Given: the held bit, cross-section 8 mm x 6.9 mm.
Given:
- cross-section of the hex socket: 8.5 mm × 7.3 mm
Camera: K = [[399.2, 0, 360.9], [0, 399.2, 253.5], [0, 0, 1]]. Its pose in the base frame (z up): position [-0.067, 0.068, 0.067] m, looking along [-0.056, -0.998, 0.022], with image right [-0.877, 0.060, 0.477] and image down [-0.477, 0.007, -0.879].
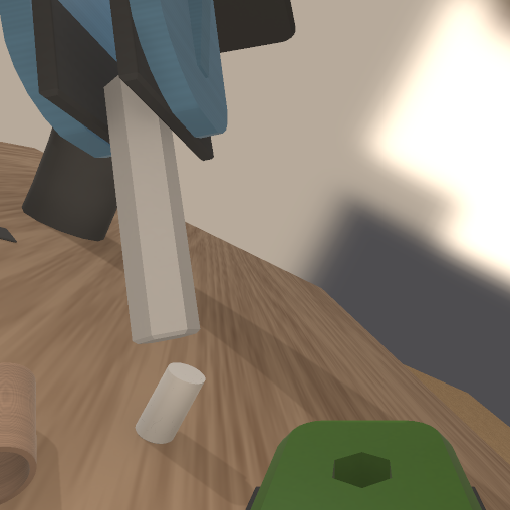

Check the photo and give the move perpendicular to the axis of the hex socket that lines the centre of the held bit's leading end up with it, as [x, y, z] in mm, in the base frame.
[-22.0, 2.1, 12.0]
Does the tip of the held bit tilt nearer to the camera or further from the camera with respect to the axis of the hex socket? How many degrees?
13° nearer
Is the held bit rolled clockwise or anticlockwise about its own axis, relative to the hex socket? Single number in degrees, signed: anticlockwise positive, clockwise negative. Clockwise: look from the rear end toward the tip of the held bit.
1
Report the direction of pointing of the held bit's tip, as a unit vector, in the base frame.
[-0.64, 0.20, -0.75]
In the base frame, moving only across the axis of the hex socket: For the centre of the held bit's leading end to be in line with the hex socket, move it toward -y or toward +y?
+y
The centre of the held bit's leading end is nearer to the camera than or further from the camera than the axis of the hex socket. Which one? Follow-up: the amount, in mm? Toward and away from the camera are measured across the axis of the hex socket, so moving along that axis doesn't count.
7 mm further
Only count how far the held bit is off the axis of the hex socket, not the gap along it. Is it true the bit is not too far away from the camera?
No
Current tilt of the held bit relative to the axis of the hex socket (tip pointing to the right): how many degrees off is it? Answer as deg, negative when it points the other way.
9
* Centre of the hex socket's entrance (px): [362, 468]
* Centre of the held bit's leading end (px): [168, 338]
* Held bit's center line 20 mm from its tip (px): [149, 194]
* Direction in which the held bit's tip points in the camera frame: [0.21, 0.96, -0.18]
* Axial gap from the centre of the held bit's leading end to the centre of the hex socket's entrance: 17 mm
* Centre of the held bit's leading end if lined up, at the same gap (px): [362, 339]
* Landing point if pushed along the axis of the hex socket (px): [168, 465]
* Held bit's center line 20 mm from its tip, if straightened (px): [167, 184]
